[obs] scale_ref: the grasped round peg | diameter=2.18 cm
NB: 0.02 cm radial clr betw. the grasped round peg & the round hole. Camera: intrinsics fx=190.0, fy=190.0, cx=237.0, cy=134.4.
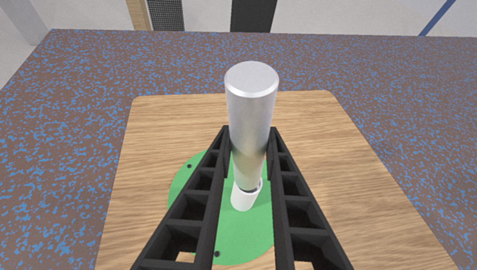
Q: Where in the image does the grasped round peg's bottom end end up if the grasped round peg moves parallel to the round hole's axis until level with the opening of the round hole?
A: [245, 183]

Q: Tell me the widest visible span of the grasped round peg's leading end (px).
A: 23

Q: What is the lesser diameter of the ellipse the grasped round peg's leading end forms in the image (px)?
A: 22

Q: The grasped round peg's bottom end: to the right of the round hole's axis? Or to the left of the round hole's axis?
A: Left

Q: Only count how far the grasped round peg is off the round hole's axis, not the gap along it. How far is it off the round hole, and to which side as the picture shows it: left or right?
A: 2.0 mm to the left

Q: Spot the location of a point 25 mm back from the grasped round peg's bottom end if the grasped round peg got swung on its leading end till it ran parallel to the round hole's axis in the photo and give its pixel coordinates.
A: [252, 163]

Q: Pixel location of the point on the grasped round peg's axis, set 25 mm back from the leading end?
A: [247, 165]

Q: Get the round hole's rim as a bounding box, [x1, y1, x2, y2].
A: [236, 170, 260, 193]

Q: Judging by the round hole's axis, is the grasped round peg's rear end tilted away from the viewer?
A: No

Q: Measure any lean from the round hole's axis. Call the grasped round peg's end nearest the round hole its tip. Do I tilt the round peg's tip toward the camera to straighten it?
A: Yes.

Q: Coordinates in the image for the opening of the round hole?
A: [248, 181]

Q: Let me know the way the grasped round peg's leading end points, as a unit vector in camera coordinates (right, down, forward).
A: [0.03, 0.57, 0.82]

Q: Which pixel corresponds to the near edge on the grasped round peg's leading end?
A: [243, 188]

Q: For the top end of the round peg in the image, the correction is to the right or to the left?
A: right

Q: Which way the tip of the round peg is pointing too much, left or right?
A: It points too much to the right.

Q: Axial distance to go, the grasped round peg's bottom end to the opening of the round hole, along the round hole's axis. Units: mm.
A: 11.0 mm

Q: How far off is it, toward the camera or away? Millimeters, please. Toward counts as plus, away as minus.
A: +3.2 mm

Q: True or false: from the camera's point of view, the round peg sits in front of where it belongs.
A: True
